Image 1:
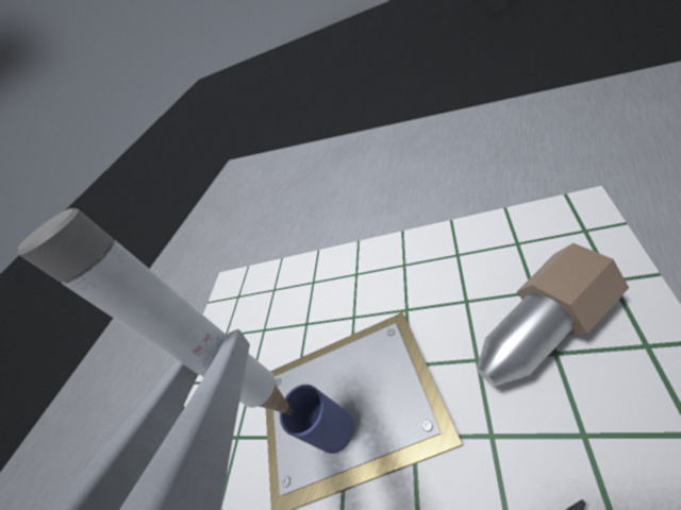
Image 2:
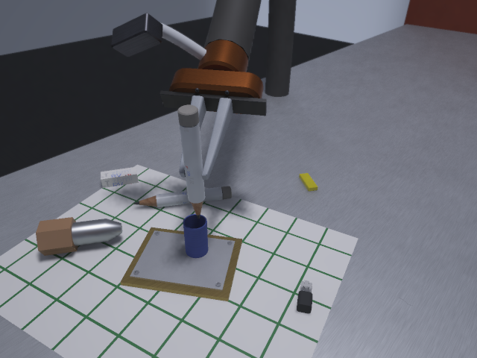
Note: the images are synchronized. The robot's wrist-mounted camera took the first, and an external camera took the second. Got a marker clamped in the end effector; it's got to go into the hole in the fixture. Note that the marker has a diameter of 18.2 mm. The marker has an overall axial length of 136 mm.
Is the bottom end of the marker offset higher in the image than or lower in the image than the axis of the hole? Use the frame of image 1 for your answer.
lower

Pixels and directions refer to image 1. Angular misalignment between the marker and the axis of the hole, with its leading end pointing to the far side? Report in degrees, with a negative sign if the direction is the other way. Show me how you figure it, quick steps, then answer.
If it were straight, the marker would be seen about 35° from end-on
It's seen about 39° from end-on
Its tail end leans 39 - 35 = 4° to the far side, so its leading end points to the near side
Answer: -4

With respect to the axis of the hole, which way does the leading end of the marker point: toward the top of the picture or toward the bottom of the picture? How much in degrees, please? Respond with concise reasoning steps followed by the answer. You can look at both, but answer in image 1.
Leading end at (291, 413)
50 mm back along its center line: (233, 369)
If it were straight, that would be at (233, 379)
The difference has a component of 8.7 px toward the top of the picture
At about 2.56 px/mm, that's 8.7 / 2.56 = 3.4 mm
Its tail end leans asin(3.4 / 50) = 4° that way, so its leading end points toward the bottom of the picture
Answer: down, 4°

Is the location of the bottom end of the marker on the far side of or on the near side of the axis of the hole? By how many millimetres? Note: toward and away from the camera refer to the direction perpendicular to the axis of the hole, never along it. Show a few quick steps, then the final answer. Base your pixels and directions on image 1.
Image 1: leading end at (291, 413), hole at (300, 409)
Image 2: leading end at (198, 218), hole at (195, 221)
Let g be the gap along the axis, d the offset away from image 1's camera, and s the offset downward in image 1
s ≈ 4.0 mm
In image 1 it looks 3.4 mm out along the axis: 0.56 g + 0.83 d - 0.01 s = 3.4
In image 2 it looks 3.2 mm out along the axis: 0.77 g - 0.57 d + 0.3 s = 3.2
Solving: g = 3.8 mm, d = 1.6 mm
Answer: far side, 1.6 mm
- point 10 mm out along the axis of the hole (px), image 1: (291, 403)
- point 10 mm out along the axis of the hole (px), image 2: (194, 214)
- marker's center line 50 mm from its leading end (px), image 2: (195, 183)
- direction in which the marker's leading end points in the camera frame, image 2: [0.00, 0.78, 0.62]
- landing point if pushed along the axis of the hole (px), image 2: (198, 220)
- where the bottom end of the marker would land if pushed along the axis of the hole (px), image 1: (294, 415)

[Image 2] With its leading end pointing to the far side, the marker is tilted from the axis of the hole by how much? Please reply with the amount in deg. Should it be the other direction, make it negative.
5

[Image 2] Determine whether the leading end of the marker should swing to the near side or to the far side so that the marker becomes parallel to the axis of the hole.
near side
